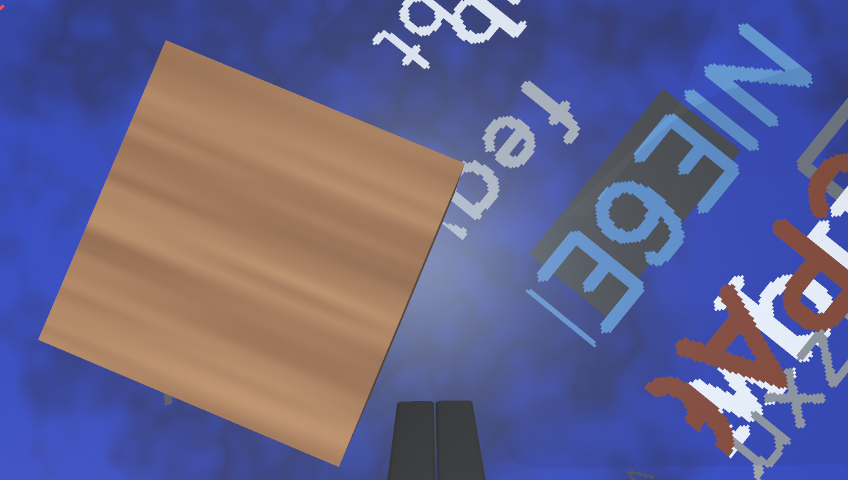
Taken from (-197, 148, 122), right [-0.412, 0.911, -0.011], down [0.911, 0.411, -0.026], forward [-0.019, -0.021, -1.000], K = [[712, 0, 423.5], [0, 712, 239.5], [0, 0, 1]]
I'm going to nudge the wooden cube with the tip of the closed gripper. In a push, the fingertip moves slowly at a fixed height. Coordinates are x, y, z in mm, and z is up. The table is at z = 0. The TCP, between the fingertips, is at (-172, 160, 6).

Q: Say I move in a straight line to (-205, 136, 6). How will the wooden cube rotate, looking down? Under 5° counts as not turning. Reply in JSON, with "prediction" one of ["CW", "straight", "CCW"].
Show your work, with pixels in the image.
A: The push goes from (435, 428) to (384, 188).
In the image, it goes mostly up.
The center of mass is at (285, 252). Projected to the push's height, it's at (302, 253).
The push's line passes right of the center of mass.
Pushing up, right of the center of mass, turns it counterclockwise.
Answer: {"prediction": "CCW"}
